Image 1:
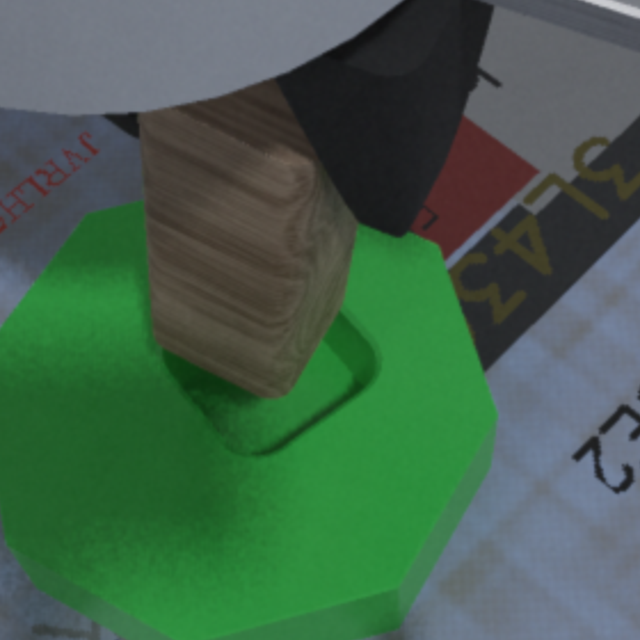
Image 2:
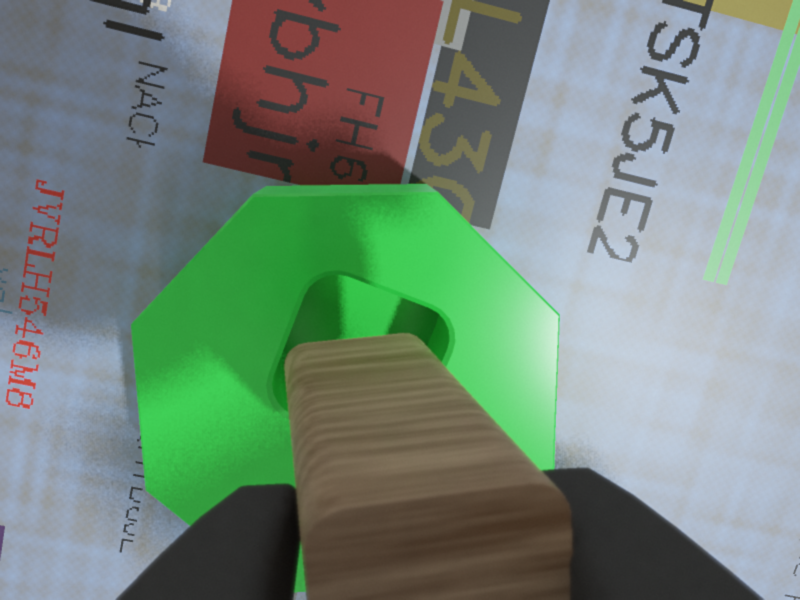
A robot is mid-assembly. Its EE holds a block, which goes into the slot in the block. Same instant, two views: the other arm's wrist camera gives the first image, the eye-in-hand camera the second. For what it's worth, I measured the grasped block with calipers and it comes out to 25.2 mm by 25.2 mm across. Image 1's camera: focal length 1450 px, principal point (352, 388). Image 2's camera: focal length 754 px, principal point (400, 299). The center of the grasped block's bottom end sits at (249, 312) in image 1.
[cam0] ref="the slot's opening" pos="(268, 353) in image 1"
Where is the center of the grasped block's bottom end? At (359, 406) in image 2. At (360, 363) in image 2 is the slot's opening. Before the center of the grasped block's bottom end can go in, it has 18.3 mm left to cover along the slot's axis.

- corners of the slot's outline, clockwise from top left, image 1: (146, 341), (286, 247), (392, 366), (248, 468)
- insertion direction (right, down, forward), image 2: [-0.06, -0.21, 0.97]
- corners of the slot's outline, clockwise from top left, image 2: (315, 265), (460, 320), (403, 455), (262, 405)
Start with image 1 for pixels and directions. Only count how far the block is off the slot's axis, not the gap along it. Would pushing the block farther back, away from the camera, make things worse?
No
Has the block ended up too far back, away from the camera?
No
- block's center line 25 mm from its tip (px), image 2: (380, 458)
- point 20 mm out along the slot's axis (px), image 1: (258, 297)
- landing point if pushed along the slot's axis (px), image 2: (359, 374)
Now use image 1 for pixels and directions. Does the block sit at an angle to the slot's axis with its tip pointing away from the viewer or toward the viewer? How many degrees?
2.3° away
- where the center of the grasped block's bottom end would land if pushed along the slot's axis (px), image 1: (259, 363)
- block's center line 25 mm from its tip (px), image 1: (254, 232)
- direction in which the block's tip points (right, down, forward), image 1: [-0.09, 0.42, 0.90]
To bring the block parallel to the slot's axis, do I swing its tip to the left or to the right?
right
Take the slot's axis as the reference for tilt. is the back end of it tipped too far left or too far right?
right
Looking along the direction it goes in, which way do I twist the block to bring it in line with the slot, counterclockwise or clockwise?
Twist it 25.3° clockwise.
